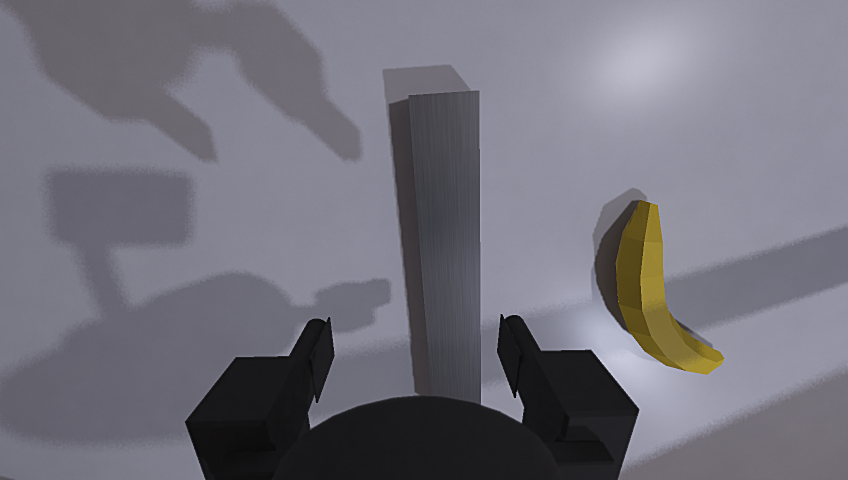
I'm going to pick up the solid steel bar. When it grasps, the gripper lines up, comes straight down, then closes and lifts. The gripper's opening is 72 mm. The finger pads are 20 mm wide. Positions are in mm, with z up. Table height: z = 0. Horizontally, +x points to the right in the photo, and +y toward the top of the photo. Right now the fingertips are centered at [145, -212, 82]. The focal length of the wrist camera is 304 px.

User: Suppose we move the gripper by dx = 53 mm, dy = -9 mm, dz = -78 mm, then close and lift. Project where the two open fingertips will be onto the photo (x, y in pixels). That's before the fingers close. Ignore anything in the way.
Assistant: [440, 274] and [543, 272]

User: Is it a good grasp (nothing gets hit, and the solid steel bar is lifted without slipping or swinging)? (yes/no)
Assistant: no

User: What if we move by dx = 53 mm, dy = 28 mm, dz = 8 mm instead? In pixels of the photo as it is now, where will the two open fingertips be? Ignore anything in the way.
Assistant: [461, 285] and [646, 283]

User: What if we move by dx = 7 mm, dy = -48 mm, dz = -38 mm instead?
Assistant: [367, 363] and [487, 360]

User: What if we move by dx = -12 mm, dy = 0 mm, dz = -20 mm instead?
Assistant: [318, 311] and [464, 308]
